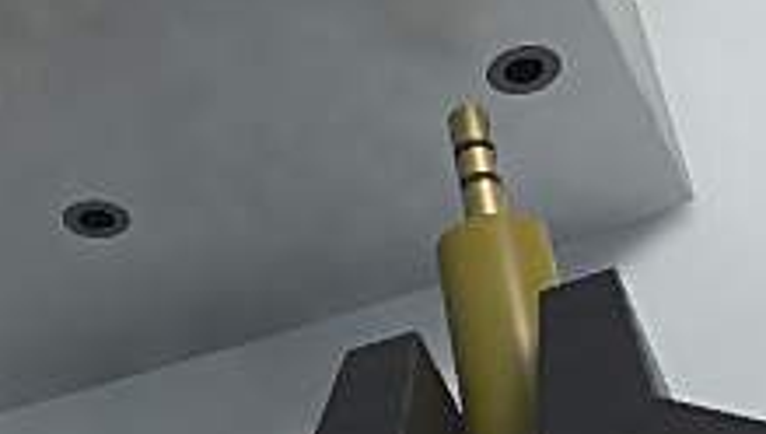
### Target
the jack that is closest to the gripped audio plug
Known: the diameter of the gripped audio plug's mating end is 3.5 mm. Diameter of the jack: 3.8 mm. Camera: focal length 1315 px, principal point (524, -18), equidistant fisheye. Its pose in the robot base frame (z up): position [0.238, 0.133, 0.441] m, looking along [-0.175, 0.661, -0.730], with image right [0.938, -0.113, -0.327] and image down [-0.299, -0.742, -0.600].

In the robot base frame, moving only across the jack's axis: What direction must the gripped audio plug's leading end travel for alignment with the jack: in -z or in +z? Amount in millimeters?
1.7 mm -z

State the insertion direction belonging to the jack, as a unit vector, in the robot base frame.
[-0.06, 1.00, 0.00]

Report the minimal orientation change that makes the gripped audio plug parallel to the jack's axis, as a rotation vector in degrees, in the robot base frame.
[2, 0, -1]

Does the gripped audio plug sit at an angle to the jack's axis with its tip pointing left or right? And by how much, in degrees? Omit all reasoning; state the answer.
1° left

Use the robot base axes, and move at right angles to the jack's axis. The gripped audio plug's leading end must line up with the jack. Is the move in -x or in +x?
+x

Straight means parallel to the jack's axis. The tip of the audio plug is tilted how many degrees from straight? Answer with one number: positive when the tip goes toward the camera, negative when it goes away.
-2°

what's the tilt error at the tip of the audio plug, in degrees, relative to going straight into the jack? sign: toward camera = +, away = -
-2°

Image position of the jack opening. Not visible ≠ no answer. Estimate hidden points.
(524, 70)

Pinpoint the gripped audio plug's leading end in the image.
(466, 113)

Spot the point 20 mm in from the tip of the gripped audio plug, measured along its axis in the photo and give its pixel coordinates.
(504, 308)

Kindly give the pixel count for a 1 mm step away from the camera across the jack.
6.9

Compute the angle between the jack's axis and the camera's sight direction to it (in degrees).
52

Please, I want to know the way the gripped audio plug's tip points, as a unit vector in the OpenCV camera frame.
[-0.17, -0.70, 0.69]

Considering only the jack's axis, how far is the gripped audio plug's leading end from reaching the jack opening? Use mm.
3.8 mm

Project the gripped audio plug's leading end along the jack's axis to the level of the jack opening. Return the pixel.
(460, 80)
